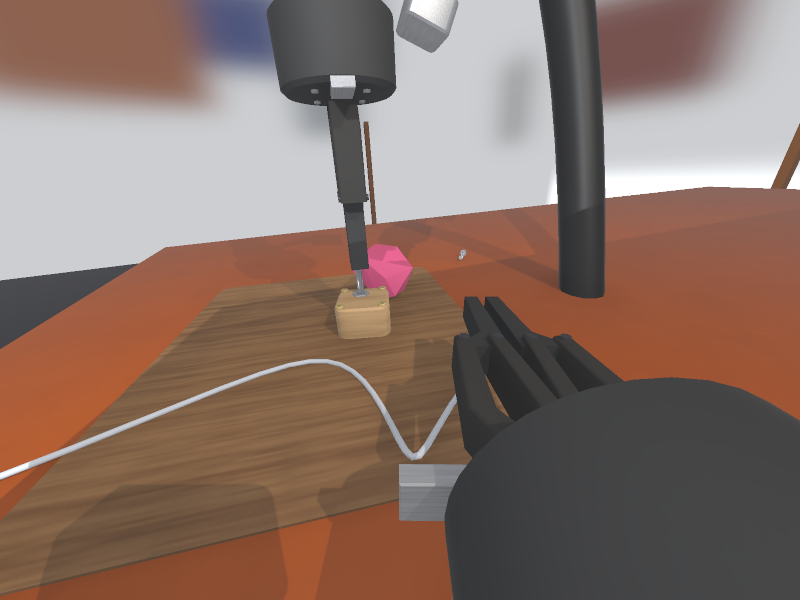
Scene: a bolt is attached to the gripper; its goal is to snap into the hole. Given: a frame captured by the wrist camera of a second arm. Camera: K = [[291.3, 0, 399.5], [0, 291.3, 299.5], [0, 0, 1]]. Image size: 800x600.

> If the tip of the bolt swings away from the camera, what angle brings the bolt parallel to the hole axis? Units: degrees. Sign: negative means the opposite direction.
0
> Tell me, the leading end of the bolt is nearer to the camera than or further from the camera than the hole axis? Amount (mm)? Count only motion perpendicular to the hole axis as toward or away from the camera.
Unclear from this view: probably between 5 mm nearer and 5 mm further. A closer look or another angle would help.
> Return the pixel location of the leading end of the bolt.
(360, 292)
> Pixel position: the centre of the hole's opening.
(360, 292)
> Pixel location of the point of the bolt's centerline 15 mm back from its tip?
(359, 277)
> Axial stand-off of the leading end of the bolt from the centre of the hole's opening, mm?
0 mm
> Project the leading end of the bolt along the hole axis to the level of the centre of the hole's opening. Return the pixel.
(360, 292)
